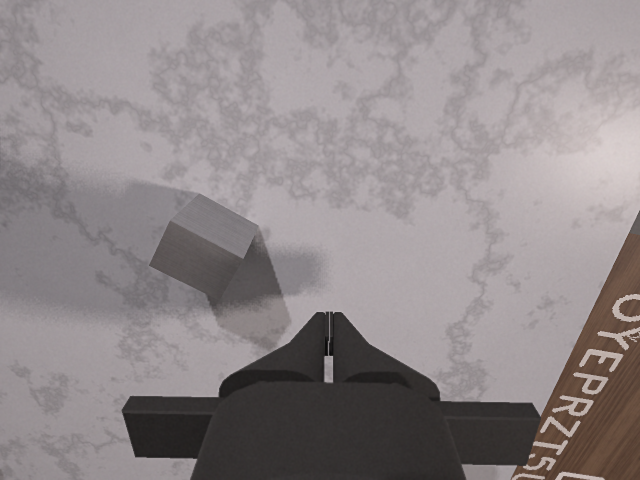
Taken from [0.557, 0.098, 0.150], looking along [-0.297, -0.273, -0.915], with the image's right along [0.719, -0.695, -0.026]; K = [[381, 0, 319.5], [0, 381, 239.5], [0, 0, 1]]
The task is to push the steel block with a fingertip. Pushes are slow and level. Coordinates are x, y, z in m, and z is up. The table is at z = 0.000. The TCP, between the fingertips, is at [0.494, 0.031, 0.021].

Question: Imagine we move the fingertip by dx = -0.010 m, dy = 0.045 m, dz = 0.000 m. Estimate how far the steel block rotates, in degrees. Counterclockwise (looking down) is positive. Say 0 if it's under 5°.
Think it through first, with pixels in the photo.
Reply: The push goes from [329, 320] to [229, 264].
In the photo, it goes mostly left.
The center of mass is at [208, 243]. Projected to the push's height, it's at [204, 250].
The push's line passes through the center of mass.
Pushing left, through the center of mass, slides it with almost no turn.
Answer: 0
